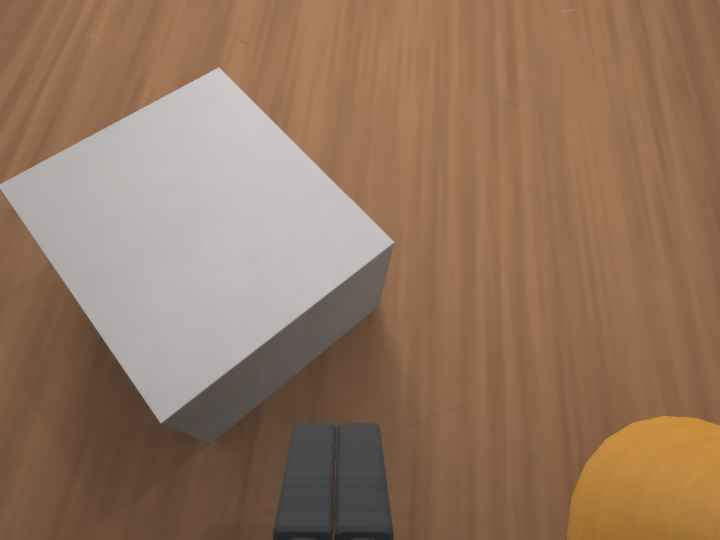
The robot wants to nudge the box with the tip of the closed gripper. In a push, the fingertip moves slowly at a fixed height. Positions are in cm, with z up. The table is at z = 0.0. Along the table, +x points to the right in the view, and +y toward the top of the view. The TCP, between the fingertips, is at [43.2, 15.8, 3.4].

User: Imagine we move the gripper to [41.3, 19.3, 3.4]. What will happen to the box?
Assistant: It slides along with almost no turn.

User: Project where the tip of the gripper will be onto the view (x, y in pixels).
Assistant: [254, 311]
